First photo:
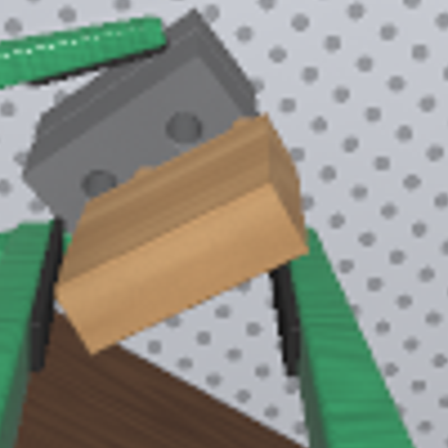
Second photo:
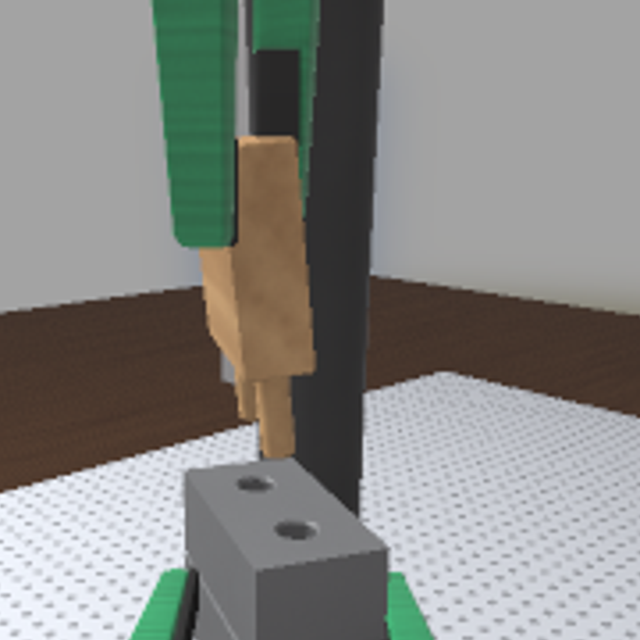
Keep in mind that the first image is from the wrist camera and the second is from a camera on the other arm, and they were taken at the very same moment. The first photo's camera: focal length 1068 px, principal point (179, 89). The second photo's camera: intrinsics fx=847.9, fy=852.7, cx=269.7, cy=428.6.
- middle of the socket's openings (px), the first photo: (142, 160)
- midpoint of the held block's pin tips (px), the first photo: (195, 156)
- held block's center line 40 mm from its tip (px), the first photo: (181, 248)
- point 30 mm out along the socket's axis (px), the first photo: (135, 237)
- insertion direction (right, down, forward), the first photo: [0.00, -0.35, 0.94]
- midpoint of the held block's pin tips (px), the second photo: (266, 434)
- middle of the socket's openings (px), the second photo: (275, 505)
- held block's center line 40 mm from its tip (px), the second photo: (240, 195)
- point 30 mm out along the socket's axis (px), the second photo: (277, 323)
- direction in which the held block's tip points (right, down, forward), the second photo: [0.10, 0.93, 0.35]
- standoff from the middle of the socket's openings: 0.0085 m
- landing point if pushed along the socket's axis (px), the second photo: (266, 480)
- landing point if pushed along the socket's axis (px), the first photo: (195, 137)
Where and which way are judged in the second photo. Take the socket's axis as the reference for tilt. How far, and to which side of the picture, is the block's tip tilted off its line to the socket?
6° to the right
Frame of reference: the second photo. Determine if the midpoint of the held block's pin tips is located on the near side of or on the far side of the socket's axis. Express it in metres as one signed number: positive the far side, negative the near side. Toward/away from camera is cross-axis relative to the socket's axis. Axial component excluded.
0.0106
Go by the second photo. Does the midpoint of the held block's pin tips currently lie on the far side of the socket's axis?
yes
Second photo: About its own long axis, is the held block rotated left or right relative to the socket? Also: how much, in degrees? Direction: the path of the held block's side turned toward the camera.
left, 7°
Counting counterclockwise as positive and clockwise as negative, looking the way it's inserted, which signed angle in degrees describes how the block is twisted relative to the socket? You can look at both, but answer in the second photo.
-7°
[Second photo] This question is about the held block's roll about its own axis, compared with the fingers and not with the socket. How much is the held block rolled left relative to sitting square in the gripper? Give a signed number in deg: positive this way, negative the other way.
-30
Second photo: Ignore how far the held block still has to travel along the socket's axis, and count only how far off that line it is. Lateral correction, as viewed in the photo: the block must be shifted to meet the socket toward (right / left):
Right
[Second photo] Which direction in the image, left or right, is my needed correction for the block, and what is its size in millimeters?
Right, 1.7 mm
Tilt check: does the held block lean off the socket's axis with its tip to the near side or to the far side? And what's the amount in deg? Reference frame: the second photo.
far side, 2°
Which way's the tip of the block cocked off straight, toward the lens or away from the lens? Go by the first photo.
Away
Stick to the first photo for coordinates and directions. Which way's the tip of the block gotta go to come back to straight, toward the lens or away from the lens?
Toward
